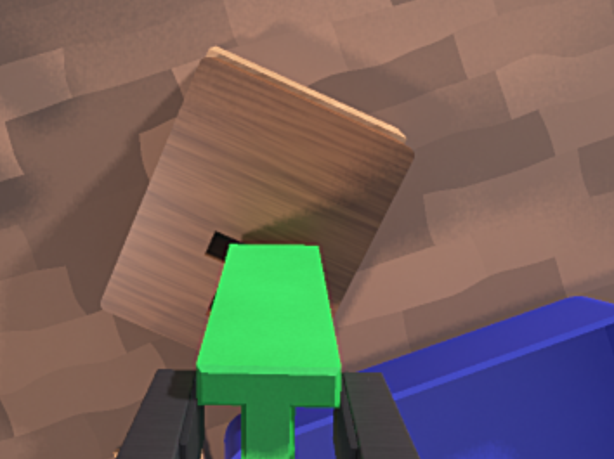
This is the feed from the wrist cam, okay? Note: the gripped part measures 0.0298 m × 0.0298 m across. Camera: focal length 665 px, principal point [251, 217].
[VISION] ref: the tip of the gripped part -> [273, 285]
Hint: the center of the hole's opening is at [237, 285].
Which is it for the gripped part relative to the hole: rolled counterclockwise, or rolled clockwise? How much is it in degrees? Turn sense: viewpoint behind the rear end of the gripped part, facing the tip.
Counterclockwise, 24°
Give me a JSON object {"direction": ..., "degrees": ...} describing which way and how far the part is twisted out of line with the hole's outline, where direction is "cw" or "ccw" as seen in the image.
{"direction": "ccw", "degrees": 24}
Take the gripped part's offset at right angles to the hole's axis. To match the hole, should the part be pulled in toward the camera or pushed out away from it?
Pushed out
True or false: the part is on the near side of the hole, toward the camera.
True
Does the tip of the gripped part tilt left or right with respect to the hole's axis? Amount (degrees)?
Right, 1°
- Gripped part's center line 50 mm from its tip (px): [271, 345]
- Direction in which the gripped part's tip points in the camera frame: [0.05, -0.23, 0.97]
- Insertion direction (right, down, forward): [0.04, -0.23, 0.97]
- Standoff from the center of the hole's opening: 6.9 mm
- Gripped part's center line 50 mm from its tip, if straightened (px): [273, 345]
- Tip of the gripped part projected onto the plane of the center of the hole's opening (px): [273, 279]
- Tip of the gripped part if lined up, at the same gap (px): [236, 291]
